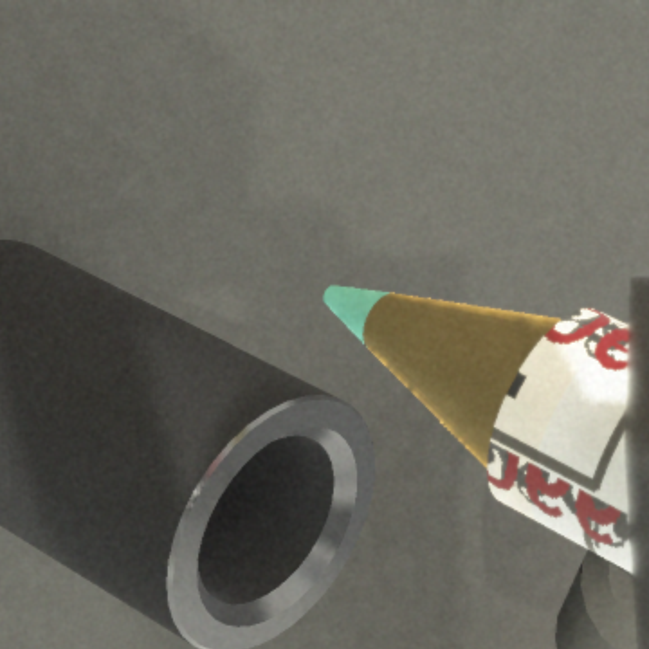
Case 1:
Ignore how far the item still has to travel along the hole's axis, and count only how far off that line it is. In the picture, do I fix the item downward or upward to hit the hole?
Fix it downward in the picture.

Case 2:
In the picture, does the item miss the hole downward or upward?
It misses upward in the picture.

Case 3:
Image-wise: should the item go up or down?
Down

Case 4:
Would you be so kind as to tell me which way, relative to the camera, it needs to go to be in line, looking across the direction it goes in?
Away from the camera

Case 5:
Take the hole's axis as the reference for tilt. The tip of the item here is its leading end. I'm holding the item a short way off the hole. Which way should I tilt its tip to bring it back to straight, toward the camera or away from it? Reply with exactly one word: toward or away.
away

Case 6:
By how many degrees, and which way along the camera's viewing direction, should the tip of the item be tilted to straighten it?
3° away from the camera
